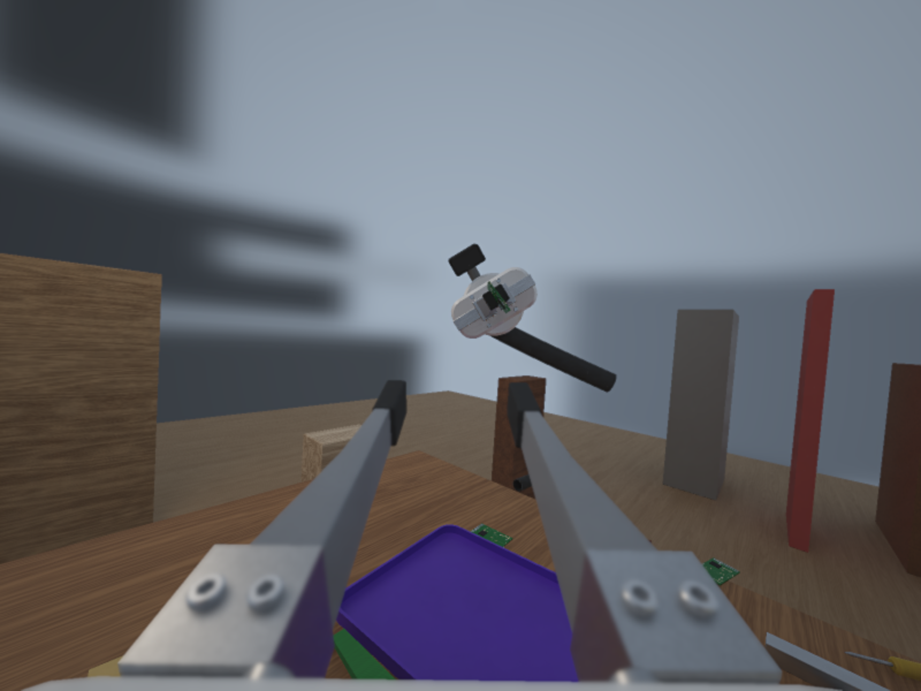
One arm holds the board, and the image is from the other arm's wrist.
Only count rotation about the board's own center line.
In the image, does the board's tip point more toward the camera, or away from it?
Toward

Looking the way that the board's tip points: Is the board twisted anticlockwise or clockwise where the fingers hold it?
Clockwise
